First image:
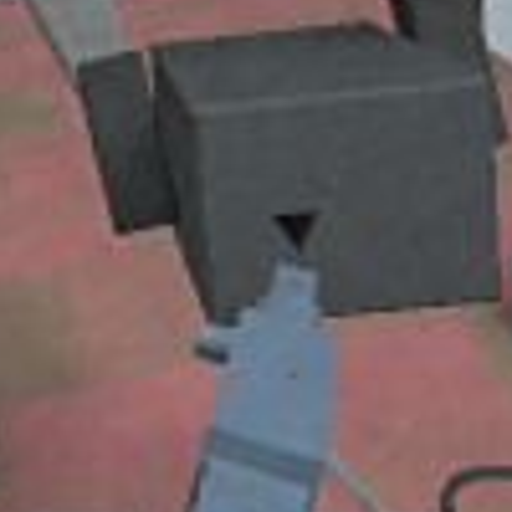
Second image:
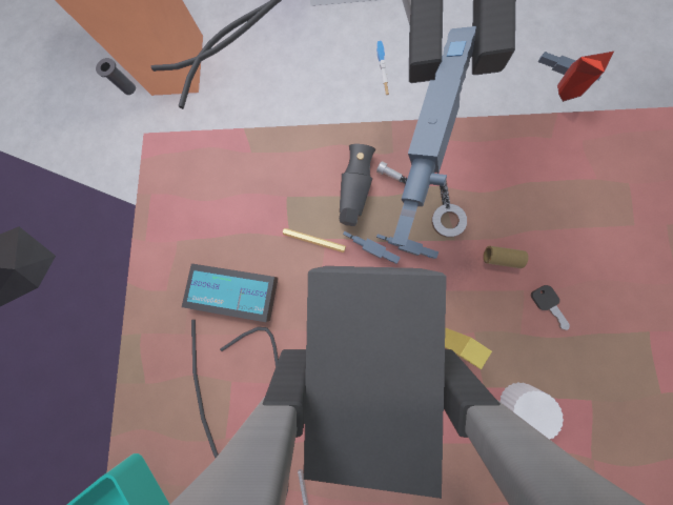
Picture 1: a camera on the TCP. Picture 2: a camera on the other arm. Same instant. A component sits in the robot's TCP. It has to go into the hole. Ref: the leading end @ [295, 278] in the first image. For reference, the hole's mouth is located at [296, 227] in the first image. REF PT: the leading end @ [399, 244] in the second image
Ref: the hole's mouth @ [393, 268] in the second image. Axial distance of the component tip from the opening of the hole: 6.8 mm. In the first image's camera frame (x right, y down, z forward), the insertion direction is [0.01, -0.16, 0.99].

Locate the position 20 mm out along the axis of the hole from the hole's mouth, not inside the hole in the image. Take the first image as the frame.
[341, 289]

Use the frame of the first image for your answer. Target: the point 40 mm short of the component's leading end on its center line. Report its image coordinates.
[254, 478]

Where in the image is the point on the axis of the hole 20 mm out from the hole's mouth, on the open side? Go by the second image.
[395, 197]

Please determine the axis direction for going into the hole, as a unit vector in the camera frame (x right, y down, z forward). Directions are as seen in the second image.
[-0.02, 1.00, 0.00]

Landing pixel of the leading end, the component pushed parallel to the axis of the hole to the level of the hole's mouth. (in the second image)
[398, 268]

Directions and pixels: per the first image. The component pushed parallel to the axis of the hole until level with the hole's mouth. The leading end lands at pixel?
[282, 257]

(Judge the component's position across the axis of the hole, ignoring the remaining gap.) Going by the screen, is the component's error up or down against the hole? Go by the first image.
The error is down on the screen.

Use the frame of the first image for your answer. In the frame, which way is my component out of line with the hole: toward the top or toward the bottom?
bottom

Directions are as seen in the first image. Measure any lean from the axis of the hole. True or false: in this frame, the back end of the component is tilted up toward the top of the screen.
False

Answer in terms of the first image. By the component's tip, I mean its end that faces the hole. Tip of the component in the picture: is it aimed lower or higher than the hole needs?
higher

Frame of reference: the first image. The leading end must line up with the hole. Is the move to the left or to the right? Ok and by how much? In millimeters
right, 1.4 mm

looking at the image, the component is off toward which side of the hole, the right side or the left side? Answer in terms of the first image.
the left side

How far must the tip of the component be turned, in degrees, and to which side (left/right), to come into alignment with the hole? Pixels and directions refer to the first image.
15.3 degrees, left

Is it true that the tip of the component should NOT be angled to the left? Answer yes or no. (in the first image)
no

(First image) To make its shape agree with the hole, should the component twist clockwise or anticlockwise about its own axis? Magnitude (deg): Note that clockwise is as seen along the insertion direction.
Unclear from this view: probably between 13.0° anticlockwise and 46.0° anticlockwise. A closer look or another angle would help.

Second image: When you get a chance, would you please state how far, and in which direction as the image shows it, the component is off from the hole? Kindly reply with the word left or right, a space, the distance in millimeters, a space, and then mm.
right 1.4 mm

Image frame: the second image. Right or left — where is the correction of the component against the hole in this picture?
Left
